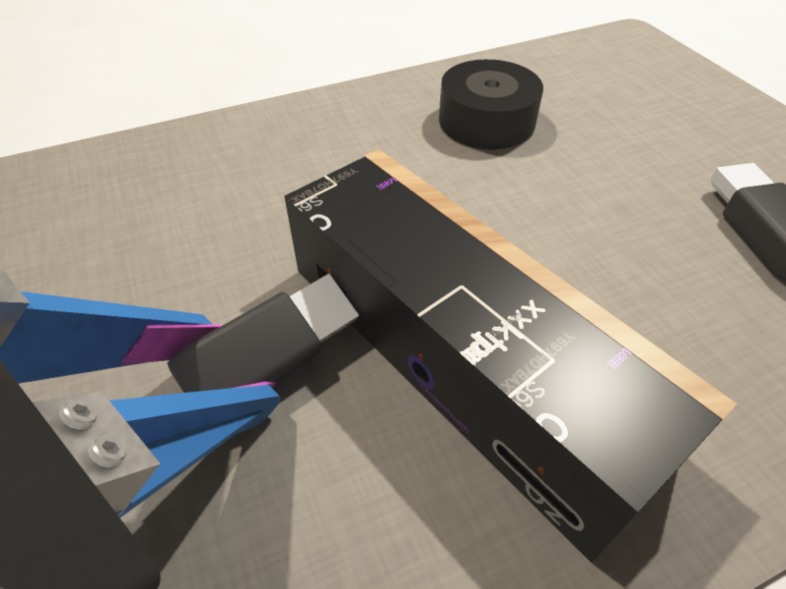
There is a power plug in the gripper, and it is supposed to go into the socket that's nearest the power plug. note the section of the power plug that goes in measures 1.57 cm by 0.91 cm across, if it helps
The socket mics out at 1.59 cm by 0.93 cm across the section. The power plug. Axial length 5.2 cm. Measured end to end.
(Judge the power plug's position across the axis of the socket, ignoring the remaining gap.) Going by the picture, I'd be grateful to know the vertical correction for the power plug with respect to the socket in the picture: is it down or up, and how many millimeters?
Up, 4.7 mm

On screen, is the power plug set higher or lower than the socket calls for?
lower

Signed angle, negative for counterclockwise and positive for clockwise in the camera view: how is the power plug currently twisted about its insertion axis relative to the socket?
25°

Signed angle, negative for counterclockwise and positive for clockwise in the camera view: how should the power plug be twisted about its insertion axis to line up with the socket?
-25°

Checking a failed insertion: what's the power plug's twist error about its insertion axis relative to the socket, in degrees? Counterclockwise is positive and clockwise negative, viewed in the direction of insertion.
-25°

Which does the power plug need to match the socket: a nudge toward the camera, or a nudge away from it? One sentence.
It needs a nudge away from the camera.
